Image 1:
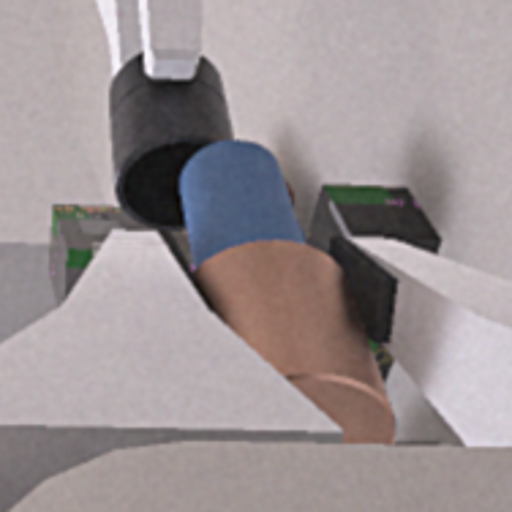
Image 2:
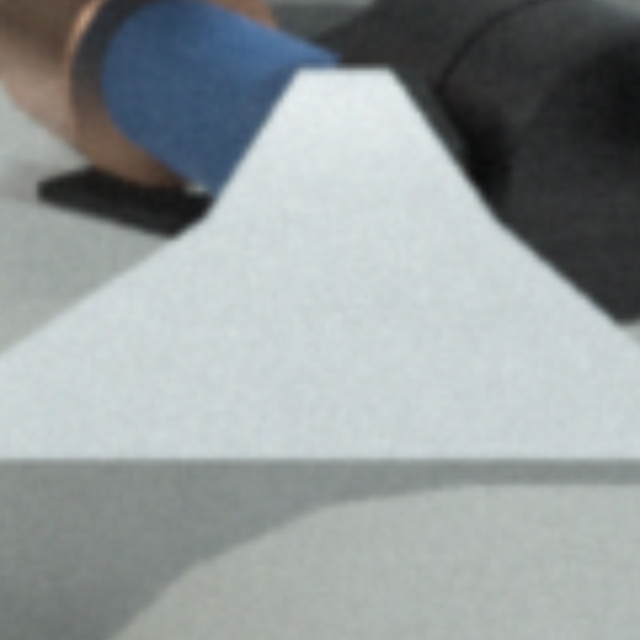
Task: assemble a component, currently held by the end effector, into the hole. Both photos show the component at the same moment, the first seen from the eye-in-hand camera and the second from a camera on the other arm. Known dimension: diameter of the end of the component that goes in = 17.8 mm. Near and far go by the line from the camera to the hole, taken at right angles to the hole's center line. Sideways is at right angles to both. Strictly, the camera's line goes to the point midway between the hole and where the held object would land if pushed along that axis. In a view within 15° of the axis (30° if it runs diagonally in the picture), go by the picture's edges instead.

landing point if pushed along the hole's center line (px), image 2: (356, 175)
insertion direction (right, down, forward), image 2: [0.32, 0.20, -0.92]
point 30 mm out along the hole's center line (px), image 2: (318, 23)
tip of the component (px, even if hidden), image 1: (229, 175)

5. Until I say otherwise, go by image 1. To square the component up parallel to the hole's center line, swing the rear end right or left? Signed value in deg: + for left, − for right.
1
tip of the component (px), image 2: (322, 153)

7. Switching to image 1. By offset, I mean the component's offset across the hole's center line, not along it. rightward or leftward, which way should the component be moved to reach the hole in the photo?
leftward

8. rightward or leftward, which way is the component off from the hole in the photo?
rightward
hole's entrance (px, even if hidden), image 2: (451, 89)
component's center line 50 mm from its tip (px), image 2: (121, 45)

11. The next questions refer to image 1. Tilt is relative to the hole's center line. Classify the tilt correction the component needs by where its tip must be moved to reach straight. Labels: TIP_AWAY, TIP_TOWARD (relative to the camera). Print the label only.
TIP_TOWARD

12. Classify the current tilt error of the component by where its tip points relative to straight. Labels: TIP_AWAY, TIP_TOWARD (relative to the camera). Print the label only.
TIP_AWAY
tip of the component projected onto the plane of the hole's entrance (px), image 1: (224, 148)
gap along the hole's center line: 8 mm
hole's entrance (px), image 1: (178, 186)
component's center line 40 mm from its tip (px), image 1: (267, 335)
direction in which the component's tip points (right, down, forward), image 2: [0.39, 0.20, -0.90]
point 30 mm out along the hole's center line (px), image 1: (194, 302)

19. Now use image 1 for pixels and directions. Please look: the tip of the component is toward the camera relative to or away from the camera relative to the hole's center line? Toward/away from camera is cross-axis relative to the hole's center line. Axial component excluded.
toward

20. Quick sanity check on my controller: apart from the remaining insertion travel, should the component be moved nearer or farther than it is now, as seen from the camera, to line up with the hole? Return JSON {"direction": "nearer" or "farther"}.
{"direction": "farther"}

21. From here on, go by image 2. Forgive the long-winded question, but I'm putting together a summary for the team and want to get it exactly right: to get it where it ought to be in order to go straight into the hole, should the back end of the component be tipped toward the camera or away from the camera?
Away

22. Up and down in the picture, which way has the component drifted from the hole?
Down
